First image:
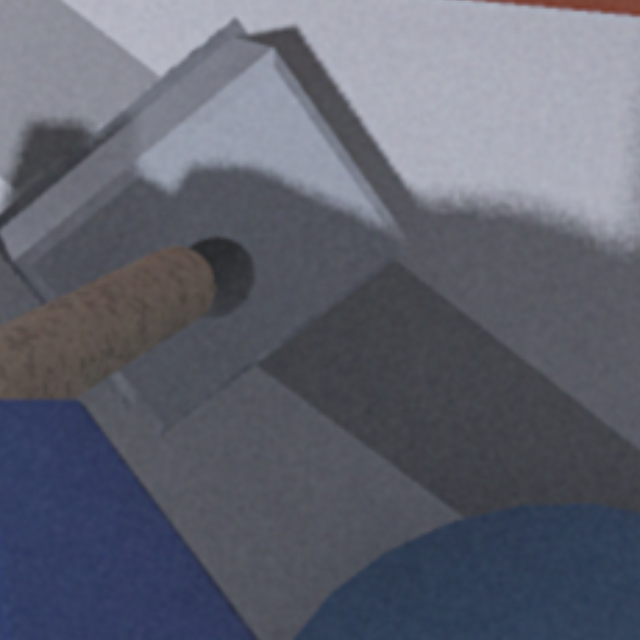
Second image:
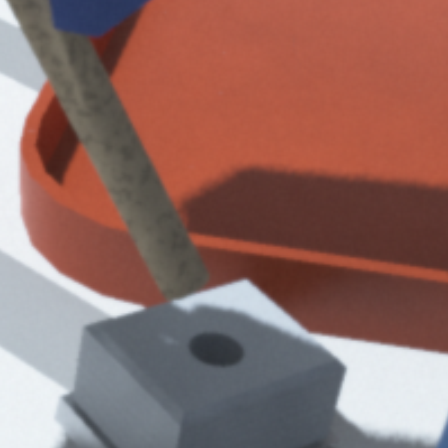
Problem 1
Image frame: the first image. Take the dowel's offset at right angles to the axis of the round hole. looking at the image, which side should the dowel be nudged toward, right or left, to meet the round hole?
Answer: right
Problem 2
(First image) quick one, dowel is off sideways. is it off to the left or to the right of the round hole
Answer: to the left
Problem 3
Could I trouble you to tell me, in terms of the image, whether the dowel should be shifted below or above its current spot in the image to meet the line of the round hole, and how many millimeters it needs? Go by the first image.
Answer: Below, 1 mm
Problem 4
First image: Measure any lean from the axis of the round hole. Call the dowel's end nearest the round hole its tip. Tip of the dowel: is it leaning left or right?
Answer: Right.
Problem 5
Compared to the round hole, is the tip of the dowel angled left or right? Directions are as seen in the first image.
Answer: Right.
